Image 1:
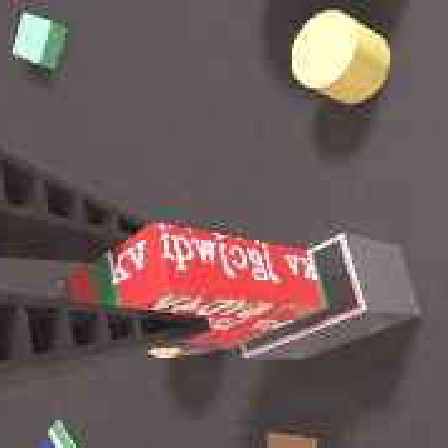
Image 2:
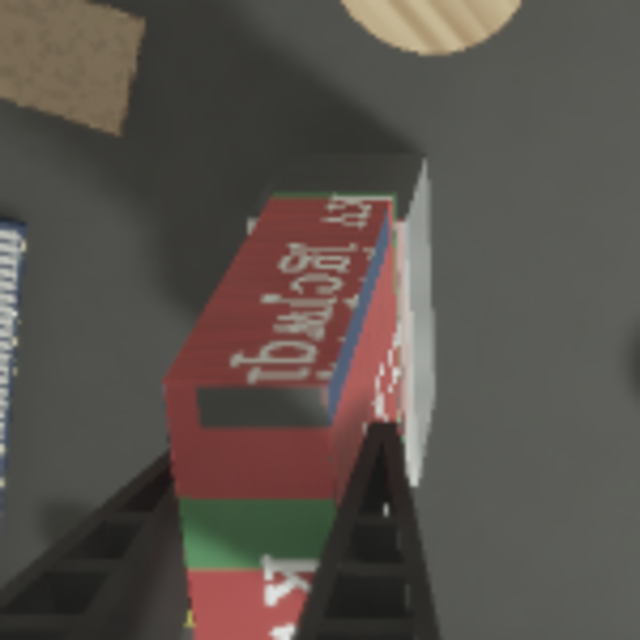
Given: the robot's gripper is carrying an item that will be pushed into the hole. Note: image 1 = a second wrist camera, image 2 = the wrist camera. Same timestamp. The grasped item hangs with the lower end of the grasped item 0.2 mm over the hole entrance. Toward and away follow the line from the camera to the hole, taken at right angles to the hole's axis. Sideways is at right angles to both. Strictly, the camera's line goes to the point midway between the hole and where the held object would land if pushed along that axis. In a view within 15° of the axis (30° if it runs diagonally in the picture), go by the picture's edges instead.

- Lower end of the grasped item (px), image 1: (269, 303)
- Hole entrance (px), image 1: (289, 299)
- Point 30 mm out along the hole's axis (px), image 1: (212, 291)
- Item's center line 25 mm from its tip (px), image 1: (204, 297)
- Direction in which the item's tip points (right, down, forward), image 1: [0.71, 0.04, 0.70]
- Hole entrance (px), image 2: (335, 359)
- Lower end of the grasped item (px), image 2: (341, 316)
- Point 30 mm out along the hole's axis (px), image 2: (296, 471)
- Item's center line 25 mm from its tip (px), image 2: (311, 401)
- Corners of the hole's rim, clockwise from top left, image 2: (257, 229), (396, 230), (407, 478), (280, 476)
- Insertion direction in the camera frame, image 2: [0.02, -0.45, 0.89]
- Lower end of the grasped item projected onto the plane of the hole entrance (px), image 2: (342, 315)
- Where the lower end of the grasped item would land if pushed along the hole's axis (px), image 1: (269, 303)

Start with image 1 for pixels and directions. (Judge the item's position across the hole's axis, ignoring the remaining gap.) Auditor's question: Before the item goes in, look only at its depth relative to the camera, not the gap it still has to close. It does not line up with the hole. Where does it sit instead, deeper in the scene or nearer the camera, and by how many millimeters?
Deeper in the scene, 6.2 mm
